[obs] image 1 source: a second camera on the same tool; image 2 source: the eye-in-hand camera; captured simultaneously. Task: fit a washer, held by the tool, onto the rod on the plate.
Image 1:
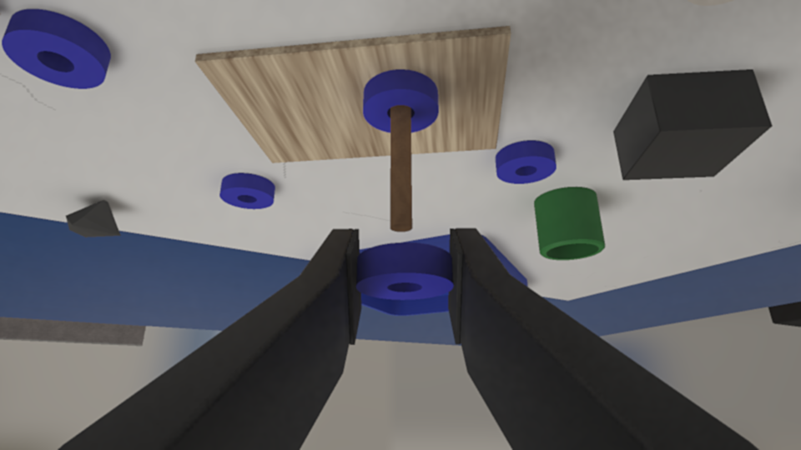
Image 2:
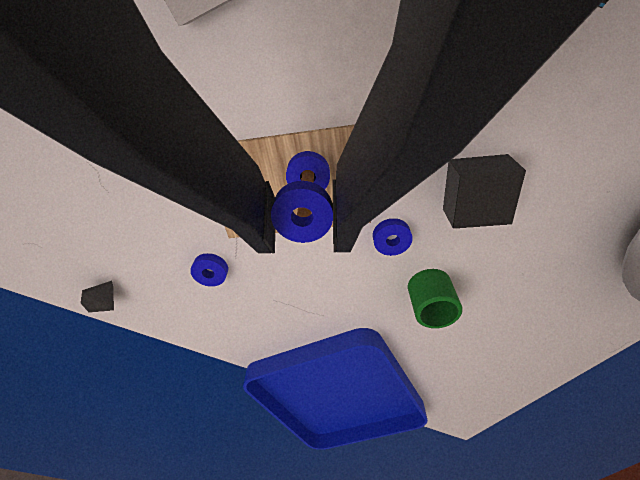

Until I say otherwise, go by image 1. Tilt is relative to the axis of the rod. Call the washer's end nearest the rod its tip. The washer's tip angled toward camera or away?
away

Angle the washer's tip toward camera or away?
toward

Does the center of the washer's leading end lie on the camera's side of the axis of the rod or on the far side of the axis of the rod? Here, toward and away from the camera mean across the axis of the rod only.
camera's side

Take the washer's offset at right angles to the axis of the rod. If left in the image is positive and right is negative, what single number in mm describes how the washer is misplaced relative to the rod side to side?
-0.8 mm
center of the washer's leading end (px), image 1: (404, 258)
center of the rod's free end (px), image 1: (401, 228)
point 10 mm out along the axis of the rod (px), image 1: (401, 264)
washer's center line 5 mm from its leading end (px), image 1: (404, 279)
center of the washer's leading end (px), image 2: (303, 207)
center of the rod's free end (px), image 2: (304, 215)
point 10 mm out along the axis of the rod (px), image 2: (302, 228)
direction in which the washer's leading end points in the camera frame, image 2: [0.02, -0.56, 0.83]
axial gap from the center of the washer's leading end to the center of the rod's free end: 12.0 mm
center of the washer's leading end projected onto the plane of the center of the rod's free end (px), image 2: (304, 192)
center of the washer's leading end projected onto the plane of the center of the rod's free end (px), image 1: (404, 212)
